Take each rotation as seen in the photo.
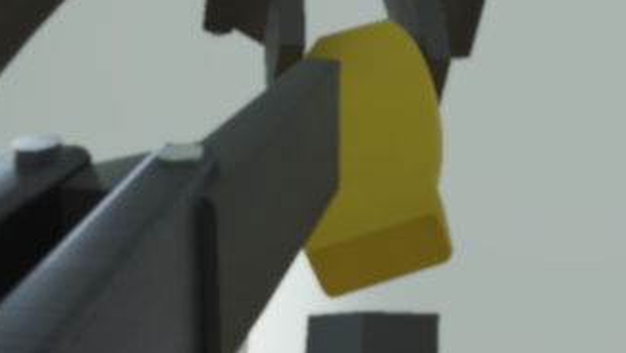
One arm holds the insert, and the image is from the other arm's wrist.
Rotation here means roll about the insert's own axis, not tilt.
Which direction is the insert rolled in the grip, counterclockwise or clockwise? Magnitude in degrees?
counterclockwise, 26°
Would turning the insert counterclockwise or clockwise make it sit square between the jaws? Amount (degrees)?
clockwise, 26°
